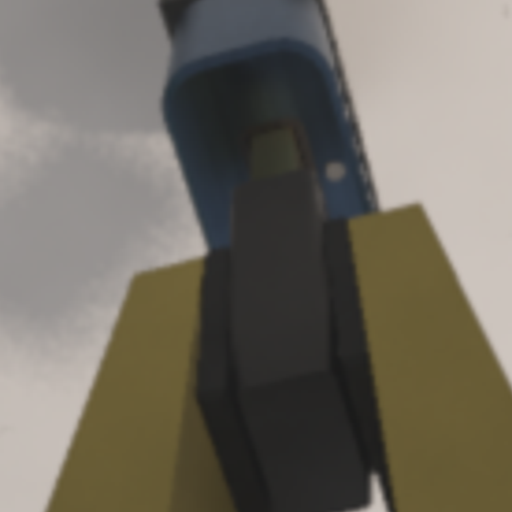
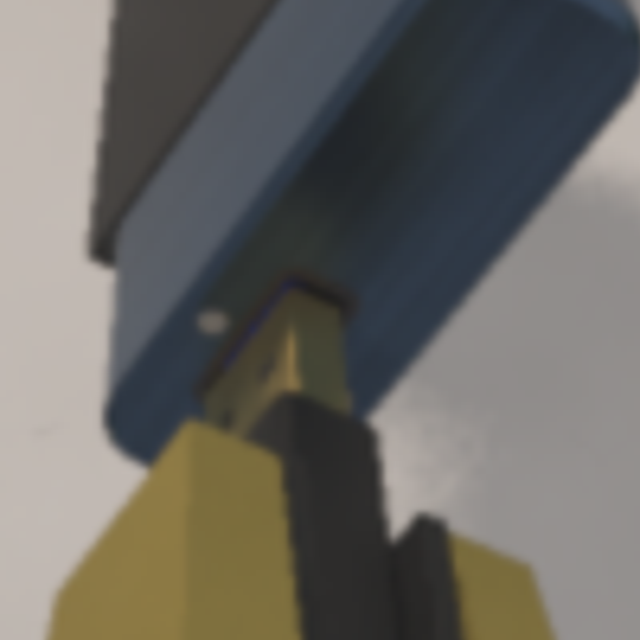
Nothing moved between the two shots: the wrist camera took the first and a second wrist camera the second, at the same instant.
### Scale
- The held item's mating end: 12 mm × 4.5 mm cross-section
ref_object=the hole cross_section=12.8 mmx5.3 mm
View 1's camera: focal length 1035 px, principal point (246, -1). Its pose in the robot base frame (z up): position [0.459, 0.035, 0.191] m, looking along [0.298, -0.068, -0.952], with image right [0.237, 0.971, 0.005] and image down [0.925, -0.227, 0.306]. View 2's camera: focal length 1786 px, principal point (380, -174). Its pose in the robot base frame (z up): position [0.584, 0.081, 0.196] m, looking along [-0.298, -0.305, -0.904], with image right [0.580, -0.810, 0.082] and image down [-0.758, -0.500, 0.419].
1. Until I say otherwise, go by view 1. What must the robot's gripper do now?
It's lined up and straight, so slide it straight in.

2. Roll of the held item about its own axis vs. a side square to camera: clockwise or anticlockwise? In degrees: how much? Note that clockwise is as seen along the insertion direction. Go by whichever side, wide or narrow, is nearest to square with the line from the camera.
anticlockwise, 11 degrees
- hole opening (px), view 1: (285, 182)
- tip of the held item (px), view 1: (285, 180)
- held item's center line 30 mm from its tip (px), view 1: (299, 359)
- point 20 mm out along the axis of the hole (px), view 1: (294, 290)
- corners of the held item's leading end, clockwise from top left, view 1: (250, 135), (291, 125), (320, 223), (280, 233)
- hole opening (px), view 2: (276, 348)
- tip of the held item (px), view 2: (272, 352)
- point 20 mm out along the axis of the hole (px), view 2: (285, 561)
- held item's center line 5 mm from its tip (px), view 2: (274, 400)
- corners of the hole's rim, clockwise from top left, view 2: (292, 273), (352, 302), (260, 419), (200, 393)
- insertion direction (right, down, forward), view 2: [-0.08, -0.42, 0.90]
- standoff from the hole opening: 0.2 mm
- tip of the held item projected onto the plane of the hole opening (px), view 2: (271, 350)
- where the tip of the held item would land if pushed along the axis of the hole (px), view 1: (285, 179)
